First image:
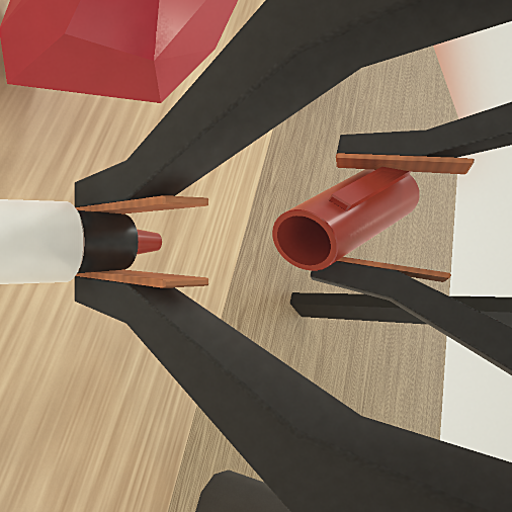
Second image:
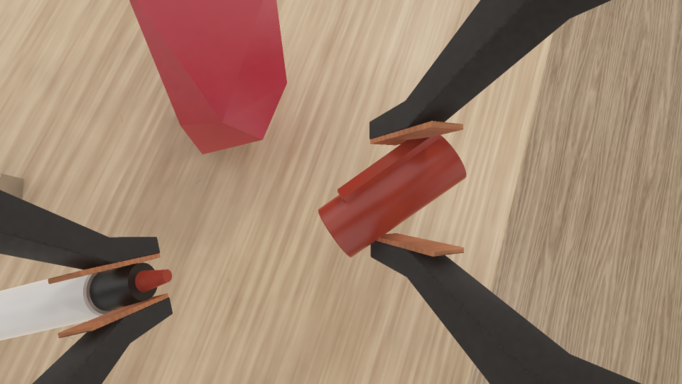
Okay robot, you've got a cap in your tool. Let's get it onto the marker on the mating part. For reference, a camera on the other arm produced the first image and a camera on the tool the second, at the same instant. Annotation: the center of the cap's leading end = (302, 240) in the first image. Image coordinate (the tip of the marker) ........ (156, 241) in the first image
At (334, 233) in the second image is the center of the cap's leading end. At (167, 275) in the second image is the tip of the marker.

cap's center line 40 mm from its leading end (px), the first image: (374, 198)
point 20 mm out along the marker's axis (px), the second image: (219, 263)
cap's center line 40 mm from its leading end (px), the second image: (430, 165)
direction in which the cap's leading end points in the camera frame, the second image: [-0.82, 0.58, 0.04]
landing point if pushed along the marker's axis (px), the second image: (183, 269)
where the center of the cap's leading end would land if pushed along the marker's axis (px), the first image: (136, 240)
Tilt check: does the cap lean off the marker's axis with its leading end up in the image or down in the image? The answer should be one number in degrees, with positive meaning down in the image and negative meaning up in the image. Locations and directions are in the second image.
+21
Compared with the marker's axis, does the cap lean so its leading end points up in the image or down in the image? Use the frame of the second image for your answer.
down
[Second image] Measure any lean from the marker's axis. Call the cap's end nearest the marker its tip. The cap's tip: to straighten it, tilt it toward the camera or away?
Away, by 4°.
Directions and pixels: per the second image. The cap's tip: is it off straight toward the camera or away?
Toward, by 4°.
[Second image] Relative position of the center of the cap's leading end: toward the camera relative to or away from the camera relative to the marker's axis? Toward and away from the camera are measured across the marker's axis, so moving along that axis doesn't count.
away
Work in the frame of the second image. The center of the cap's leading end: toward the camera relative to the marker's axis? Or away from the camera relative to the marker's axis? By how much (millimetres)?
away, 8.5 mm
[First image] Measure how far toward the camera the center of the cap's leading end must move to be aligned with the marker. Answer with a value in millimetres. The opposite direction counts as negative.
+8.5
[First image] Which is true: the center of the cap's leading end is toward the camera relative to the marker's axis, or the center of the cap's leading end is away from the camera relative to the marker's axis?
away
